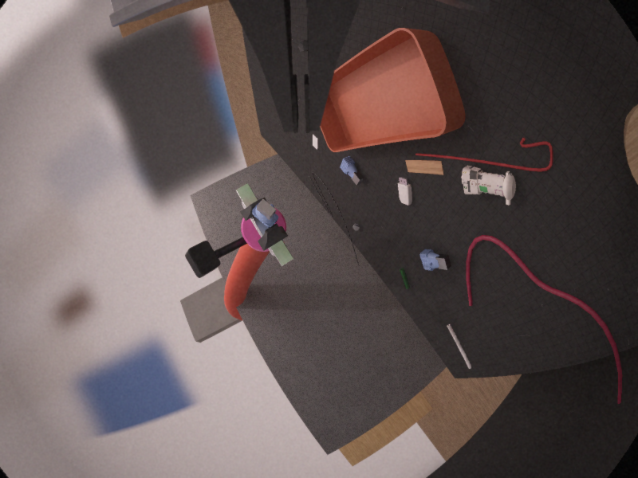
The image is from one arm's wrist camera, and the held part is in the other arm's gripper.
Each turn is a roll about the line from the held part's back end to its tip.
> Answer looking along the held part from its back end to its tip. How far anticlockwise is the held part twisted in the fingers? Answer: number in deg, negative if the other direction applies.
-19
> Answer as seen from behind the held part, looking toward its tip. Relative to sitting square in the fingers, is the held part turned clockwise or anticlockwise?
clockwise
